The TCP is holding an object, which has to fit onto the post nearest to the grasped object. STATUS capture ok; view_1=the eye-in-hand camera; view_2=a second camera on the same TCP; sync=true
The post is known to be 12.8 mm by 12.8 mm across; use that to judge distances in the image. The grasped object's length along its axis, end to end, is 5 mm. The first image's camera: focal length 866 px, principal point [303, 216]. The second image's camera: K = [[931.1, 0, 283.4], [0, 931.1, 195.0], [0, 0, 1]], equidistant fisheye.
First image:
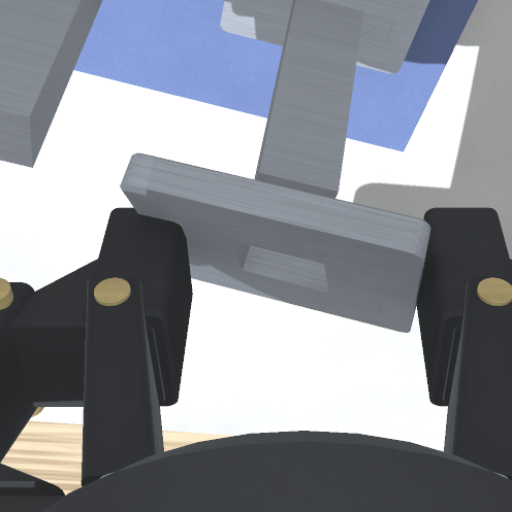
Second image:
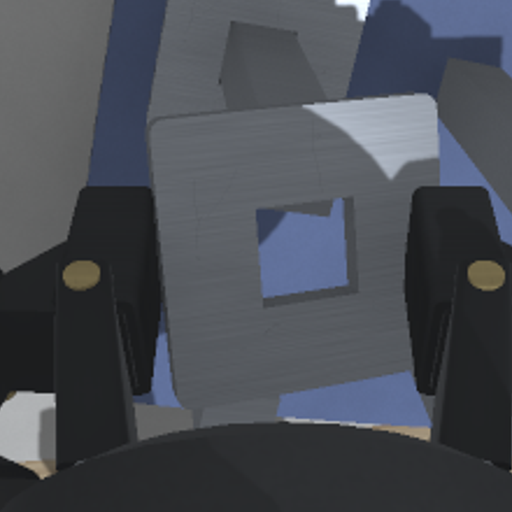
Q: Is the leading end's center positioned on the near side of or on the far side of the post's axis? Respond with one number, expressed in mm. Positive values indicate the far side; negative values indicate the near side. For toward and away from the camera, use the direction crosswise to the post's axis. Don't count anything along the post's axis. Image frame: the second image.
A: 5.5

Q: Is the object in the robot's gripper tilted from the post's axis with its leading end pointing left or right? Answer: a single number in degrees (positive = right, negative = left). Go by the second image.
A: -13

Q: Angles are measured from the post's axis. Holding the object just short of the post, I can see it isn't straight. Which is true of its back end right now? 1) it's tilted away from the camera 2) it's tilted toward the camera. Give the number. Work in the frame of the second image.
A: 2

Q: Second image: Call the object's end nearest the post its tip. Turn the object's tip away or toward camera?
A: toward

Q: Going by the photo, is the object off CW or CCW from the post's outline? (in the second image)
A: It's off 13° CCW.
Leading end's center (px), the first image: [289, 237]
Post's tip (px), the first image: [290, 205]
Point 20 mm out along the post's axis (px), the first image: [271, 311]
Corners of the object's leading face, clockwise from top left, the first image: [128, 149], [432, 220], [416, 307], [189, 250]
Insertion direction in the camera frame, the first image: [0.13, -0.80, 0.59]
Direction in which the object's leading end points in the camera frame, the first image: [0.27, -0.90, 0.33]
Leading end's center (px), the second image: [298, 245]
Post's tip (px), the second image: [298, 174]
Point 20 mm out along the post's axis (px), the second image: [320, 237]
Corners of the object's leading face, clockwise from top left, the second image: [143, 118], [422, 90], [432, 353], [173, 399]
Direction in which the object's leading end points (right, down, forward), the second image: [-0.27, -0.16, 0.95]
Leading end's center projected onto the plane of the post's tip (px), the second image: [288, 211]
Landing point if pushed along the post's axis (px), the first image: [299, 182]

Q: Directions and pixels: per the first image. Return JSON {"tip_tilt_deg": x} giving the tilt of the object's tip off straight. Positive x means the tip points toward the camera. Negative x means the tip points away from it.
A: {"tip_tilt_deg": 17}

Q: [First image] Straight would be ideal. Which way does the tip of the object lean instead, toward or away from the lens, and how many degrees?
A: Toward the lens, 17°
